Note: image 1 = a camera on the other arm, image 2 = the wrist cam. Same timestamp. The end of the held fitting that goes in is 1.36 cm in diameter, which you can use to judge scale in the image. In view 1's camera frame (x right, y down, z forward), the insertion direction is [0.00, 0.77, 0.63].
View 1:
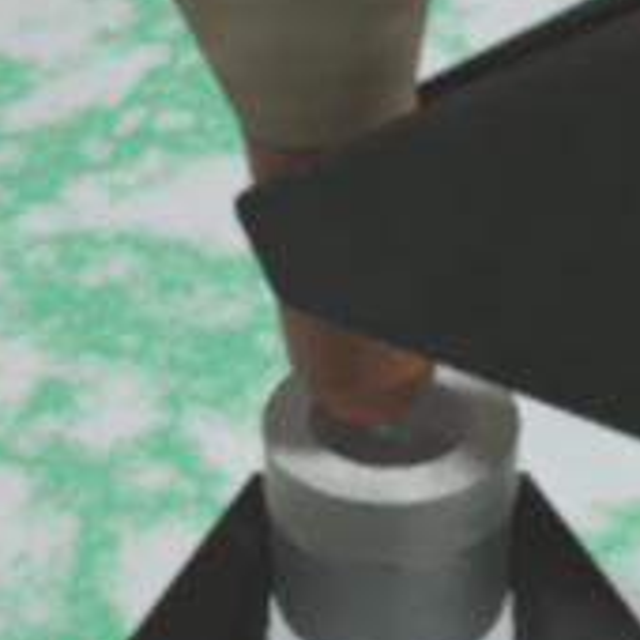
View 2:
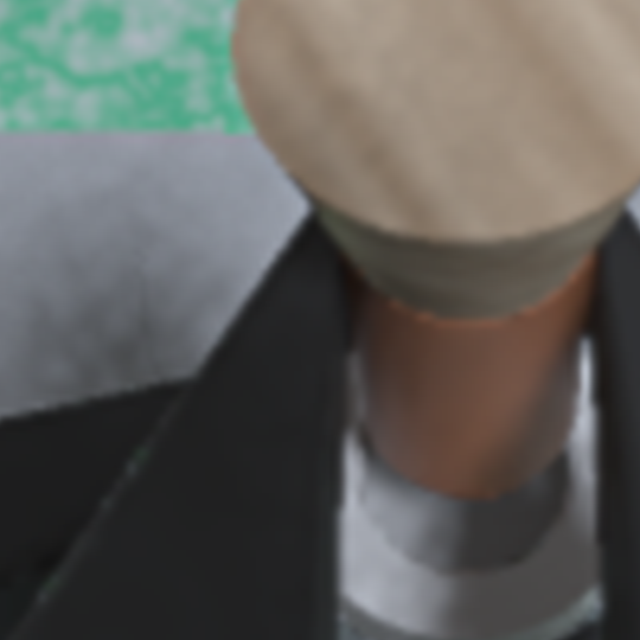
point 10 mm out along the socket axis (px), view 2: (473, 422)
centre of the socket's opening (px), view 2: (466, 466)
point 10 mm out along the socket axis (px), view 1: (391, 333)
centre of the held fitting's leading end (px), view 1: (374, 404)
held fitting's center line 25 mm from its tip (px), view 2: (468, 267)
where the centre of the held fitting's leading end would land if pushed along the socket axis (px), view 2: (469, 439)
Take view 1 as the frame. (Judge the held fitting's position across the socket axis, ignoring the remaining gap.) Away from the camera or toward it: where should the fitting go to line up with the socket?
Toward it
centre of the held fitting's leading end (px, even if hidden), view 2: (469, 436)
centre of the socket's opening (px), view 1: (390, 417)
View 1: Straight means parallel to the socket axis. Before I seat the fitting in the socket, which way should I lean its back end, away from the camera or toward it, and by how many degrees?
Toward the camera, by 2 degrees.
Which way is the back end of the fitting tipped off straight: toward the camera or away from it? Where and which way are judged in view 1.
The back end is tipped away from the camera.
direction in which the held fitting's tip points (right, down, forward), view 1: [0.13, 0.78, 0.61]
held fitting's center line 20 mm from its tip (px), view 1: (346, 228)
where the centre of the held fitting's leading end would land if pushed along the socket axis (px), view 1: (374, 408)
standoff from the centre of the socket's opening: 0.6 mm
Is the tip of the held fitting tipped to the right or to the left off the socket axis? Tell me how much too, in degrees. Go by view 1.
7 deg right
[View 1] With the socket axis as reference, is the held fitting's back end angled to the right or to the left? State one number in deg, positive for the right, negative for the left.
-7
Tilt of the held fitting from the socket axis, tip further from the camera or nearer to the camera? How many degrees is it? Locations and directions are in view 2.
6 deg nearer
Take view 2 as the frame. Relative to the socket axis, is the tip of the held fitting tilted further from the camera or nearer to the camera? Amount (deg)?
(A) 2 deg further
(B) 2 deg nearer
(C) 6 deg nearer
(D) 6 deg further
C
